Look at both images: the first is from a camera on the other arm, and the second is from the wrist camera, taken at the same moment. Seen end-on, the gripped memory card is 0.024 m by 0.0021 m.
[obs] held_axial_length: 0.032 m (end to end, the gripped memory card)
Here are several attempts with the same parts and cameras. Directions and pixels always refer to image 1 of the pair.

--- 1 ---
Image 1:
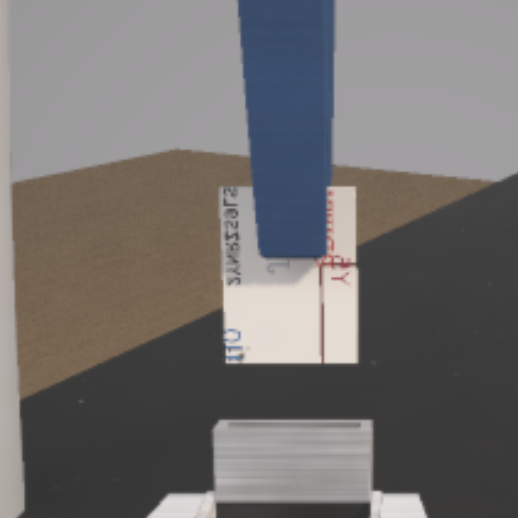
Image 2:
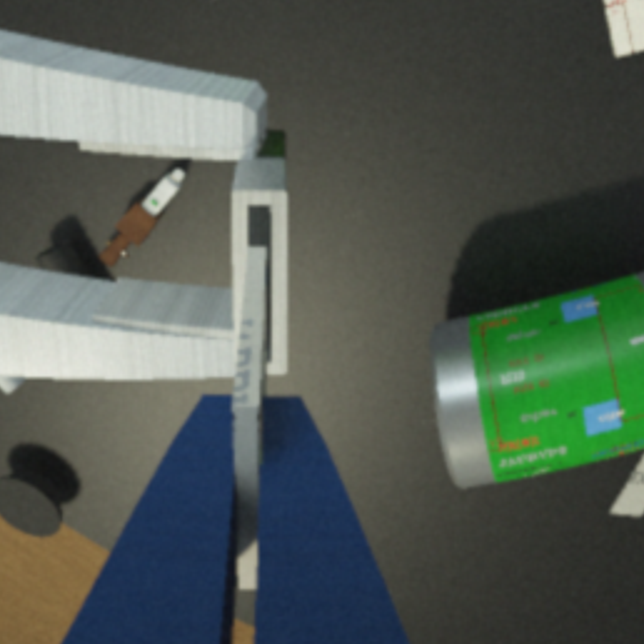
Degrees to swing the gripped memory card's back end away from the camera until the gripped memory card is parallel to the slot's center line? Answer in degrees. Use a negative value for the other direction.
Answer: 0

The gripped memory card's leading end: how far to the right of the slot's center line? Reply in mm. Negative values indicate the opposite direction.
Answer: 0.0

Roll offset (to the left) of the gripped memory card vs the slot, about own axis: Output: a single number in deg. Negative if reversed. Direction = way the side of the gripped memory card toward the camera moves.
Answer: 0
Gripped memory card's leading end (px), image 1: [292, 362]
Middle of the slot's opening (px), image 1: [293, 425]
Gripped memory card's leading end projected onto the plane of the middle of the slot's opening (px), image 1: [293, 425]
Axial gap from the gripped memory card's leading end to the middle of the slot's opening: 12.0 mm

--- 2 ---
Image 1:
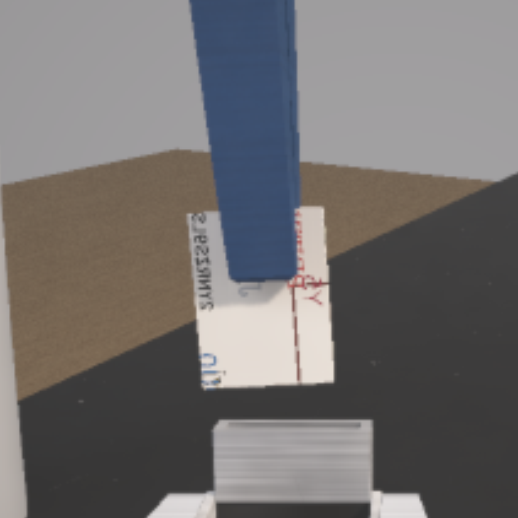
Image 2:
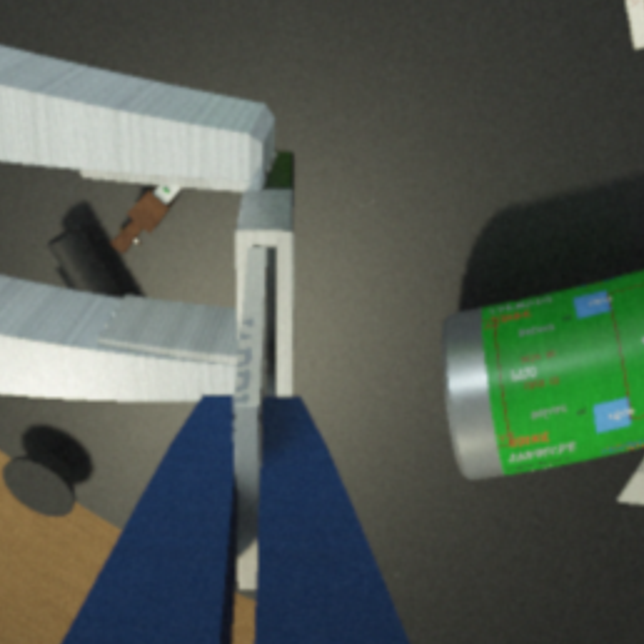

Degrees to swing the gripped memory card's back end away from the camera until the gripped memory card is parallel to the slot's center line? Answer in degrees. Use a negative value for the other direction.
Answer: -2

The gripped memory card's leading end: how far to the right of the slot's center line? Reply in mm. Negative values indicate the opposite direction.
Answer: -4.3

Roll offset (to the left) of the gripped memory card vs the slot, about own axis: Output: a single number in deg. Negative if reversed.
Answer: 0
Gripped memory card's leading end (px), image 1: [269, 384]
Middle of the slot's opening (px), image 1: [293, 425]
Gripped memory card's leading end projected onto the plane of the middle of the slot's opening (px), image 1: [270, 426]
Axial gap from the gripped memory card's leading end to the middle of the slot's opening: 8.0 mm

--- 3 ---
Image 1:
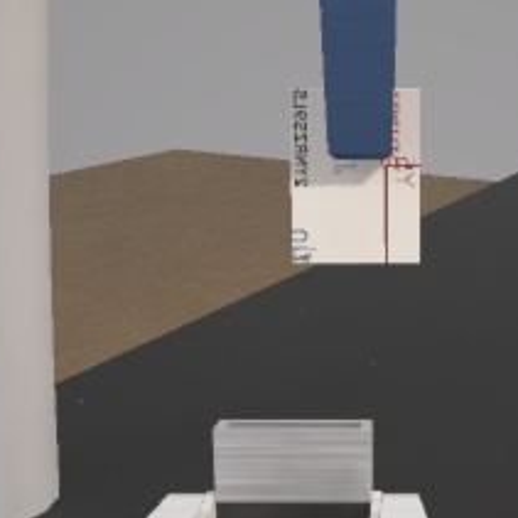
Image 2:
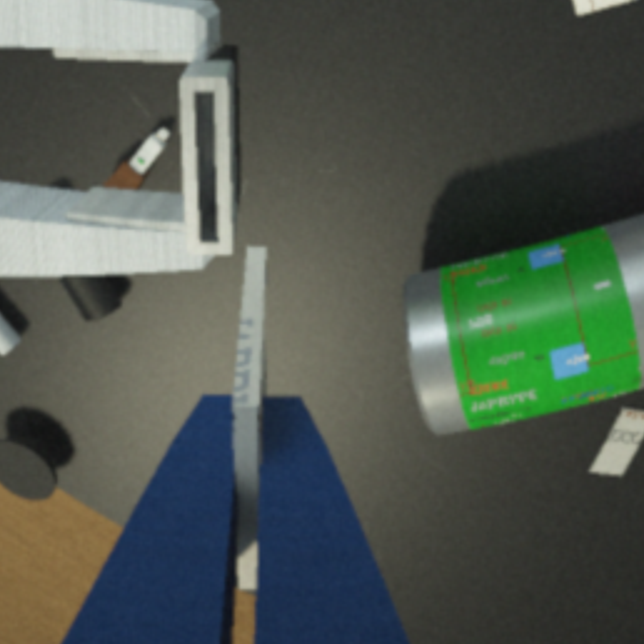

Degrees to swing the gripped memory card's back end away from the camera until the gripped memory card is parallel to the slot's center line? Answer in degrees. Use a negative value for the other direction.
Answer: 0

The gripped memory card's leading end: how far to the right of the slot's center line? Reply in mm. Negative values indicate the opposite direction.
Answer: 12.4

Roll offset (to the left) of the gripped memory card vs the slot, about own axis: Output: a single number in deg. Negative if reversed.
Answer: 1
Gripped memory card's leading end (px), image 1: [356, 263]
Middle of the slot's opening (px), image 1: [293, 425]
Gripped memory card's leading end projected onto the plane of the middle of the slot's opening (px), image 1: [357, 412]
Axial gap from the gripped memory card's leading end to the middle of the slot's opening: 29.5 mm

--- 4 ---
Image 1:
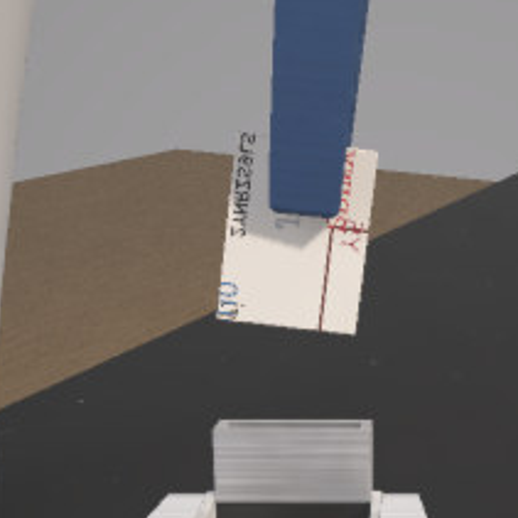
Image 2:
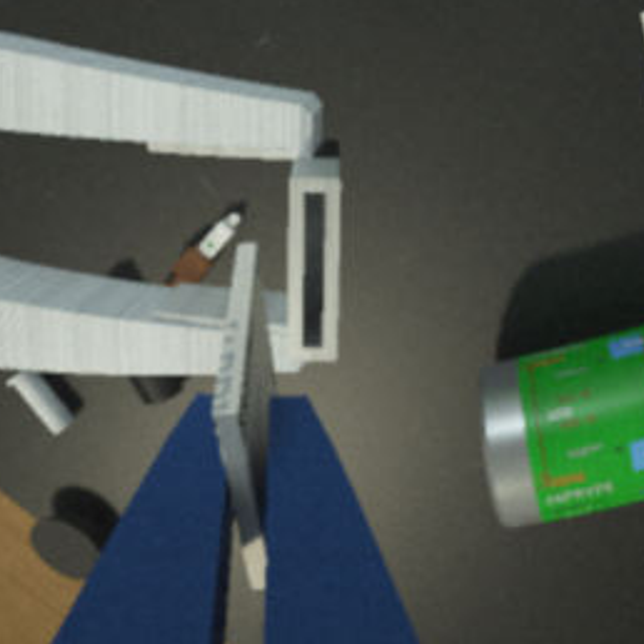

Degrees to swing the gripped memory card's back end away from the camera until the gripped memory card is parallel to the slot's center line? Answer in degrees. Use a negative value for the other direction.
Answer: -2

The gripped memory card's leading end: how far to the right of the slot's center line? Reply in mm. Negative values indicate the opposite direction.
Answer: -0.8

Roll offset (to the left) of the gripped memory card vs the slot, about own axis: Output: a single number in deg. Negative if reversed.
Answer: -7
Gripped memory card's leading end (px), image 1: [286, 326]
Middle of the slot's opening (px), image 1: [293, 425]
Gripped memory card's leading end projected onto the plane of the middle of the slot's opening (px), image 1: [289, 435]
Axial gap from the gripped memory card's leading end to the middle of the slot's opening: 19.9 mm

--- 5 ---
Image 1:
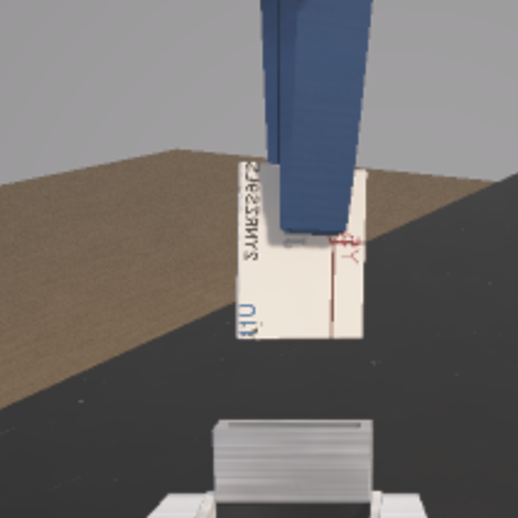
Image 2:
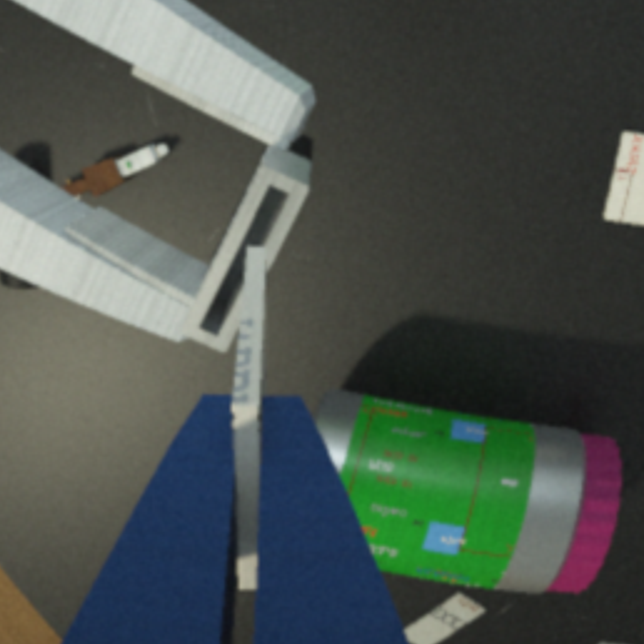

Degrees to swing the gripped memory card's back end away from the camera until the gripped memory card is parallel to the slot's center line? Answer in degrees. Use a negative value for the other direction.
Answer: -5

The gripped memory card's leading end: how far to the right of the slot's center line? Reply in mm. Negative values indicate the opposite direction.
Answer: 1.7

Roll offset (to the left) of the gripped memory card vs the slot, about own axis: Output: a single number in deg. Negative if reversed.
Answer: -24
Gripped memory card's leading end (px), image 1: [300, 338]
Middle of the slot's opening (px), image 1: [293, 425]
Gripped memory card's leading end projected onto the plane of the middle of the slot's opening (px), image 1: [302, 418]
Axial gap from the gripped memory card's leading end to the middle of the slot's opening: 15.8 mm

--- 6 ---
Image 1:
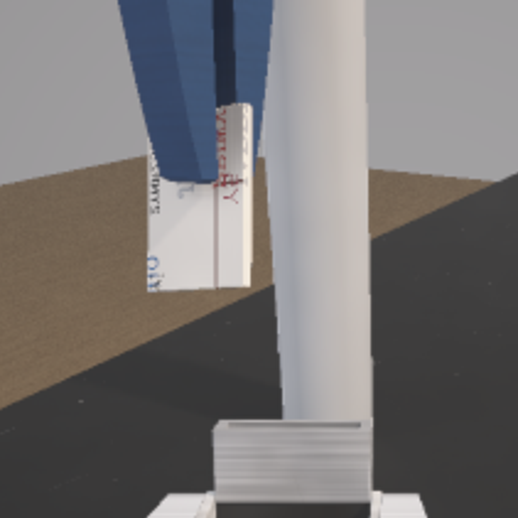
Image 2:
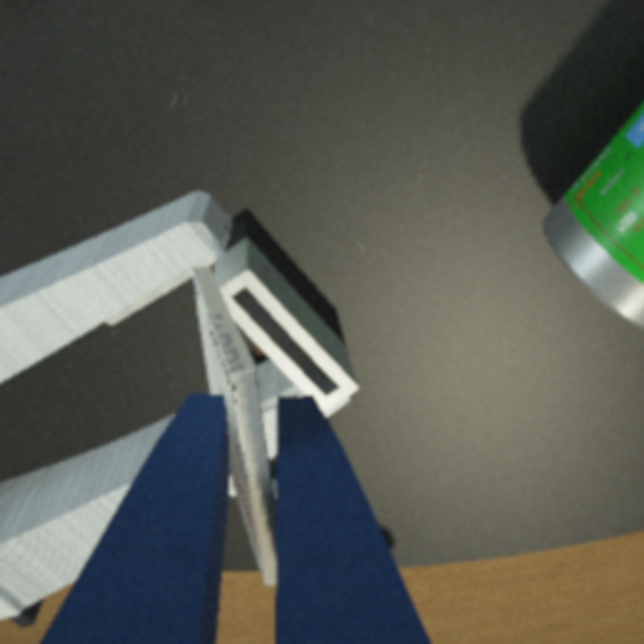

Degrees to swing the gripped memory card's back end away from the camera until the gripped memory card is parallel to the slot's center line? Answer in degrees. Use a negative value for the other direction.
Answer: -12

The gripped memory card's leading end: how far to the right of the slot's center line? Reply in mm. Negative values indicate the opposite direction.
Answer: -16.6

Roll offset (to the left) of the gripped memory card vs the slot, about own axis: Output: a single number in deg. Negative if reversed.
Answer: 32
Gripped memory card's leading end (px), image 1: [197, 289]
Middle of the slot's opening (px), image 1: [293, 425]
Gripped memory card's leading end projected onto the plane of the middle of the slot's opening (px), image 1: [203, 425]
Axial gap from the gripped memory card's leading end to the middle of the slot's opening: 25.7 mm
